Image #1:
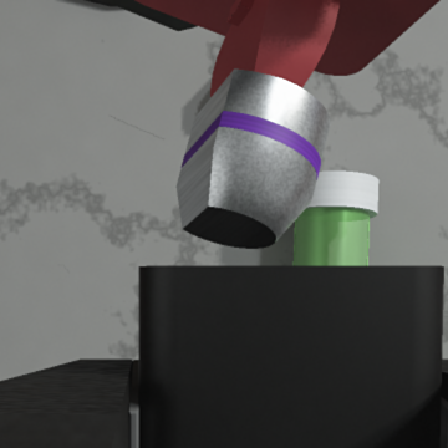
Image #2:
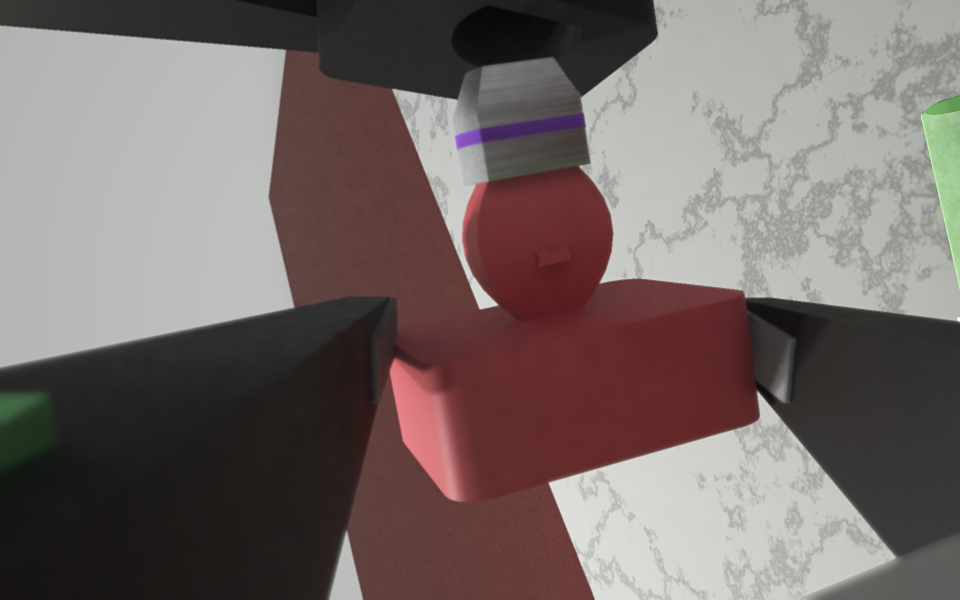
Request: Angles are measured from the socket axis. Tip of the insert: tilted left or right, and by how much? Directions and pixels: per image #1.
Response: Left by 14°
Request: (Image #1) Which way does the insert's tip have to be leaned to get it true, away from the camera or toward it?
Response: Away
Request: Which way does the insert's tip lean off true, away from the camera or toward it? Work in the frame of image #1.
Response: Toward
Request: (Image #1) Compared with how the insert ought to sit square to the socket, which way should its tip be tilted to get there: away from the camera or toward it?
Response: Away from the camera
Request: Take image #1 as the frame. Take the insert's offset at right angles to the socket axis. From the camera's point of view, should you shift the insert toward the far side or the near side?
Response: The far side
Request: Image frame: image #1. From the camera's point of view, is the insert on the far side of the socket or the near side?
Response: The near side
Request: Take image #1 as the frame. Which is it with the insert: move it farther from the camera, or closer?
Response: Move it farther from the camera, 2.0 mm.
